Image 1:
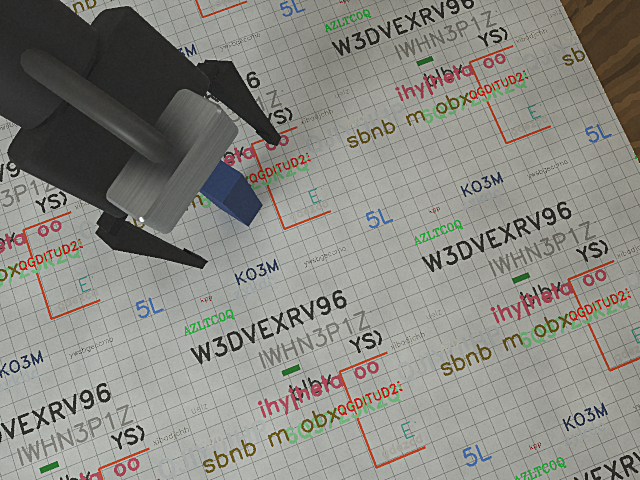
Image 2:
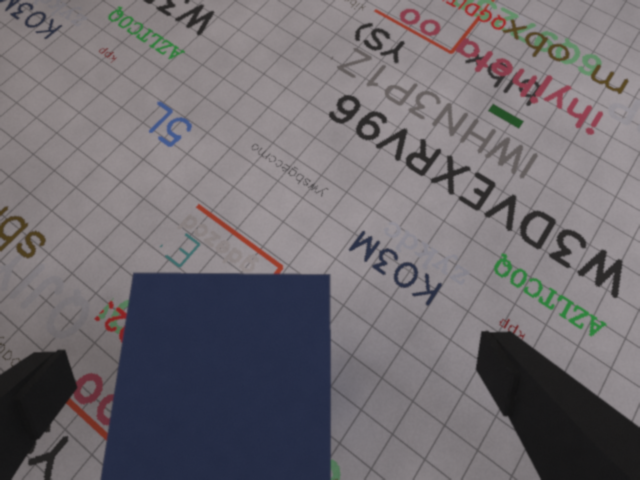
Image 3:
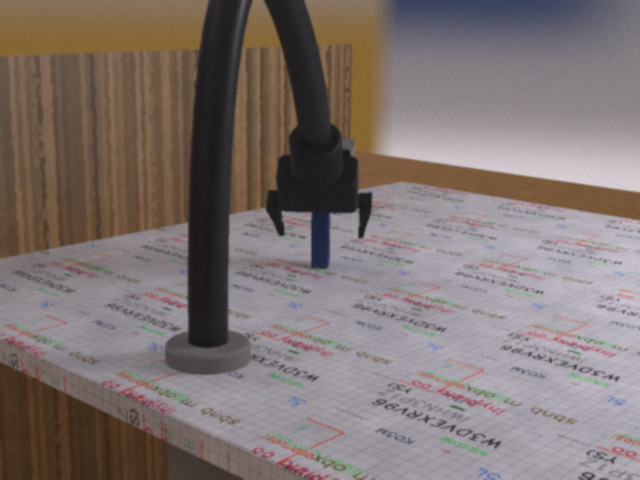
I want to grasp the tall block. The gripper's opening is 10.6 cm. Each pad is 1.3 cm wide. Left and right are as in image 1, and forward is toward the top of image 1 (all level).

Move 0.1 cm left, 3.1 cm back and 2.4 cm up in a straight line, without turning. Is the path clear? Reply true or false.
true
